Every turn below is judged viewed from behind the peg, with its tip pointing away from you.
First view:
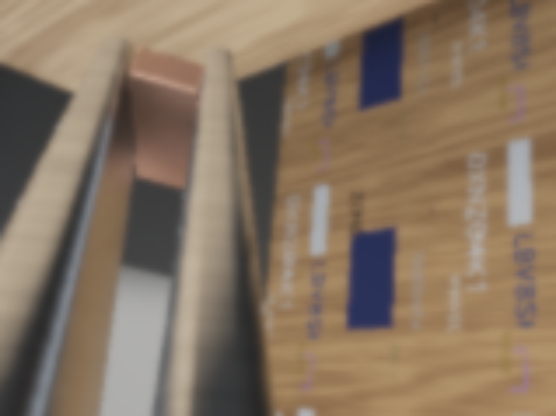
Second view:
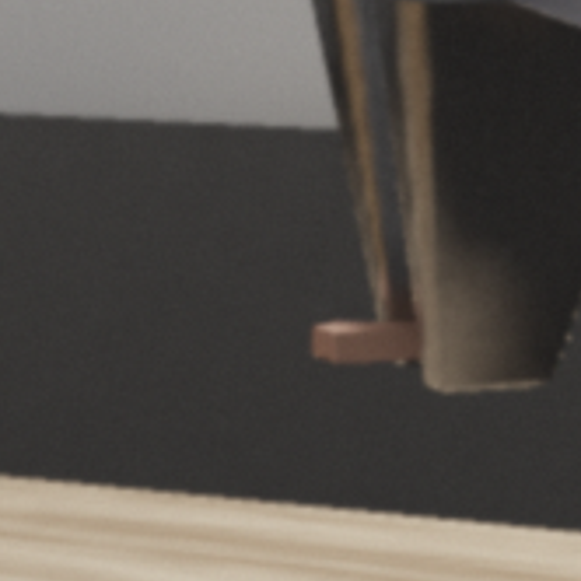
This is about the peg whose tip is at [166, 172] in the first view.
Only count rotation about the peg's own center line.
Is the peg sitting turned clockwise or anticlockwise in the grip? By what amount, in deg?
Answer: 9° clockwise
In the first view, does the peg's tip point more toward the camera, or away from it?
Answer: away
